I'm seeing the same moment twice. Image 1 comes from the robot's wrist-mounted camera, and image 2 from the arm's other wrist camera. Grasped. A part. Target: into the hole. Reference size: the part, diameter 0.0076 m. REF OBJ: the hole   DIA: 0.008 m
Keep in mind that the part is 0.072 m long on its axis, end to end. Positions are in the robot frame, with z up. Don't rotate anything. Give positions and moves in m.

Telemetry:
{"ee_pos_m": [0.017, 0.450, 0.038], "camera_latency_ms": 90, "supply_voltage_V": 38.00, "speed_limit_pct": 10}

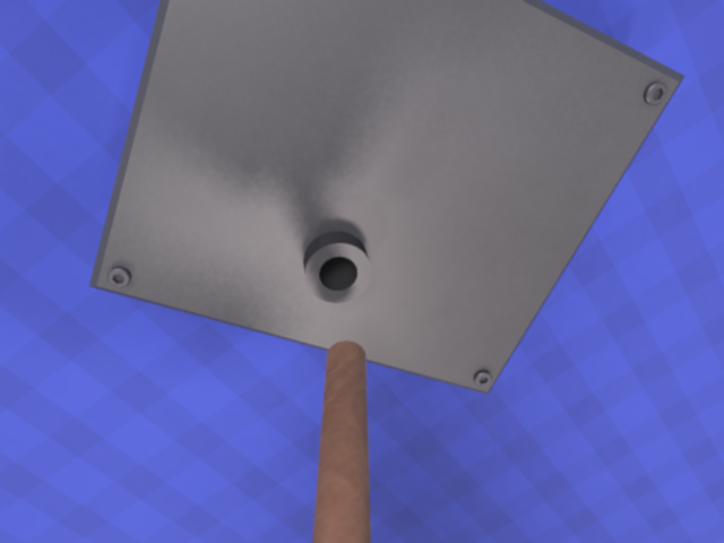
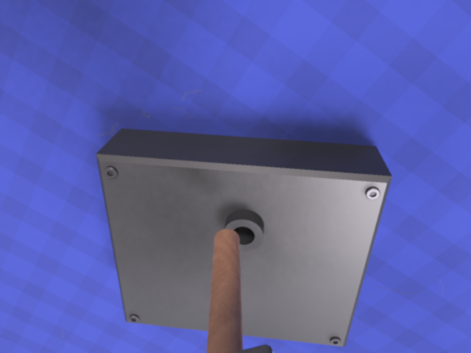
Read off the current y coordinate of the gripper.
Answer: 0.450 m
